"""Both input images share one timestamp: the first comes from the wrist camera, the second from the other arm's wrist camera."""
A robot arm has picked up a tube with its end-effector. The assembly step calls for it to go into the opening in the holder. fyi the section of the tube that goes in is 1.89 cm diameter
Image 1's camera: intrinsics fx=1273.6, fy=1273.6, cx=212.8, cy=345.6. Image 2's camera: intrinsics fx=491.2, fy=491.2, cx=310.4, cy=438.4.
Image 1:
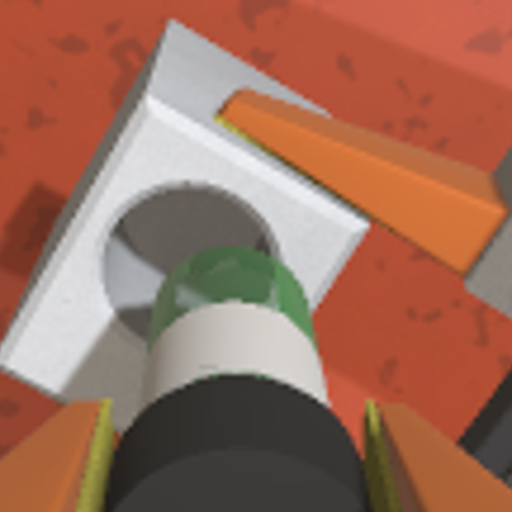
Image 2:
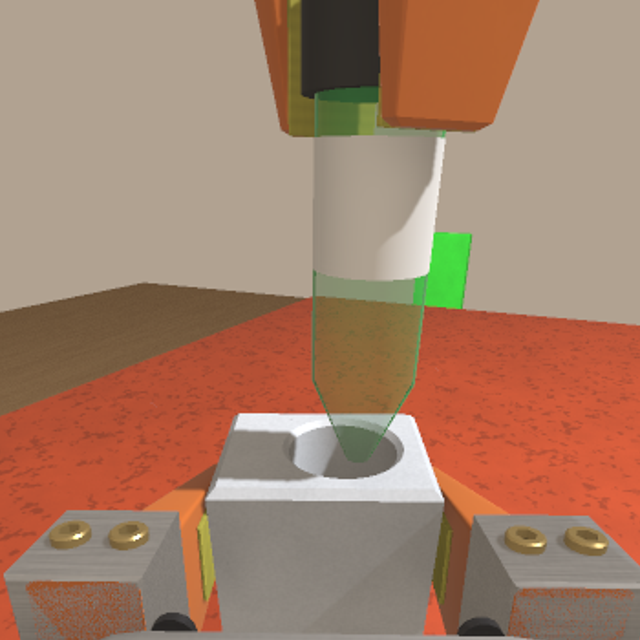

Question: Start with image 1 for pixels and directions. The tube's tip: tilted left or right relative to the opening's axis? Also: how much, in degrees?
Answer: Left, 1 degree
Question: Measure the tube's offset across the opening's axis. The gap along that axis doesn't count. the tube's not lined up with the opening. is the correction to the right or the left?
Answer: to the left
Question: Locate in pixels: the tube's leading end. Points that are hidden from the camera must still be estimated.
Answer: x=229, y=276
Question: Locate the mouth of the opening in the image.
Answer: x=187, y=275
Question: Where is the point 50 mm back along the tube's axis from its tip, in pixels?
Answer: x=234, y=444
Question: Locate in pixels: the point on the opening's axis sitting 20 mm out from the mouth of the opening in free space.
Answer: x=181, y=330
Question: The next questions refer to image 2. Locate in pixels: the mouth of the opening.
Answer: x=342, y=445
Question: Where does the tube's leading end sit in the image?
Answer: x=357, y=456
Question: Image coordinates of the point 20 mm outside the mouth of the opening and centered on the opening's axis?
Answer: x=346, y=354
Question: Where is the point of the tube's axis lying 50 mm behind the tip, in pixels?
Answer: x=376, y=174
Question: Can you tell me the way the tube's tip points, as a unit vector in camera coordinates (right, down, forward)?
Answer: [-0.01, 0.87, 0.49]
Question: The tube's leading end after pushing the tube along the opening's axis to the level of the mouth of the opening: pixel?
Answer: x=357, y=457
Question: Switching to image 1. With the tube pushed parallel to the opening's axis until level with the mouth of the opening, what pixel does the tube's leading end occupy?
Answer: x=229, y=275
